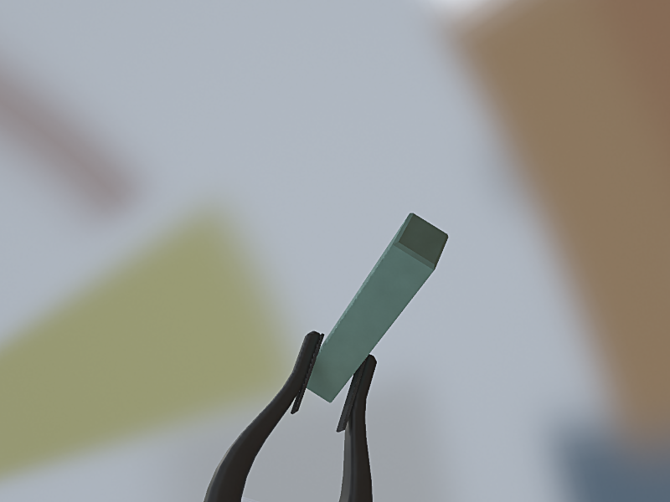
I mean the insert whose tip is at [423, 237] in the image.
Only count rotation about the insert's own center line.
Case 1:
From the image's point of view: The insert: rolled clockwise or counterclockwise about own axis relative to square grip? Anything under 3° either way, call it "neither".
Clockwise
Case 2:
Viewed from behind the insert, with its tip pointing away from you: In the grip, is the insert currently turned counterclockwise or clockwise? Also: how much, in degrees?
Counterclockwise, 12°
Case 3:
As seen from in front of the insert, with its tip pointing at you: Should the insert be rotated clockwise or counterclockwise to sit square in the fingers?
Counterclockwise
